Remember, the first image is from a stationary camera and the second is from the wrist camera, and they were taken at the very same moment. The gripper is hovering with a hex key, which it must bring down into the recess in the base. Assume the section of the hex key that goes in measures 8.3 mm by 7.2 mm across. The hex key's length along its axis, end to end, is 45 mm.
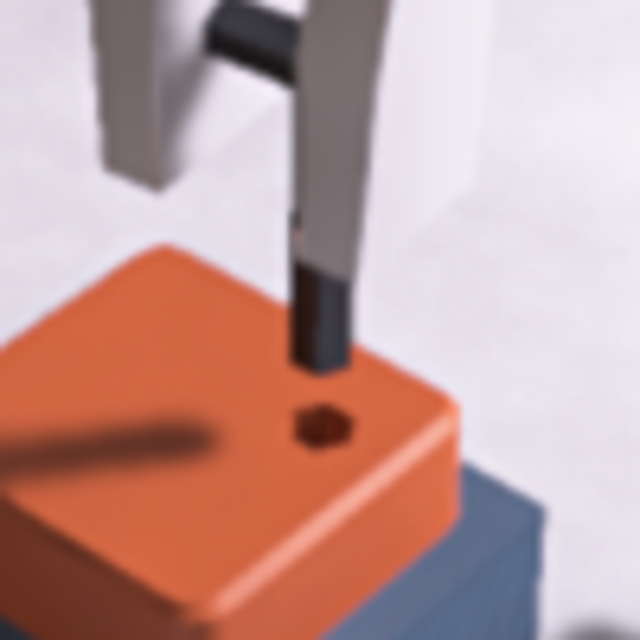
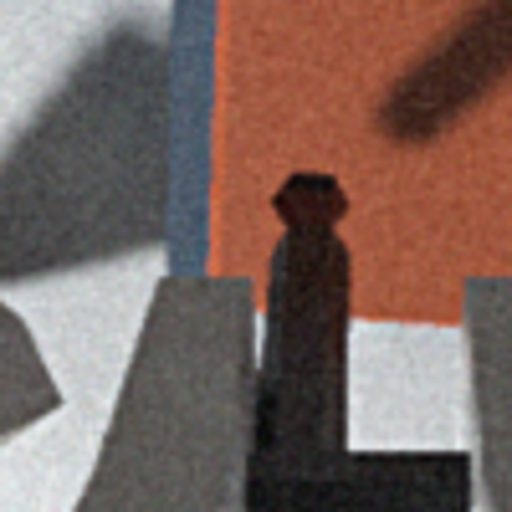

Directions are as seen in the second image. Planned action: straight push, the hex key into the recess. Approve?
No. Roll the hex key 5° clockwise, as seen from its back end. Then guide it straight in.
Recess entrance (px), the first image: (320, 426)
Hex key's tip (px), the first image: (320, 358)
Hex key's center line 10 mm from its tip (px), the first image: (321, 289)
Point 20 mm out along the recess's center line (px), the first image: (323, 288)
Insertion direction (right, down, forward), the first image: [-0.03, 0.89, 0.45]
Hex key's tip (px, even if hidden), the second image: (310, 250)
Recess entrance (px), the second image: (310, 203)
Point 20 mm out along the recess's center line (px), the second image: (306, 303)
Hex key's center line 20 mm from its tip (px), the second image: (305, 358)
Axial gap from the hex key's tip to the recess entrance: 0.0098 m
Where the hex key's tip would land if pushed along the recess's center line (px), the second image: (312, 204)
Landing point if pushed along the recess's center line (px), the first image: (319, 426)

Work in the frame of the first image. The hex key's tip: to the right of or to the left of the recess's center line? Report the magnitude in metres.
0.0001 m left
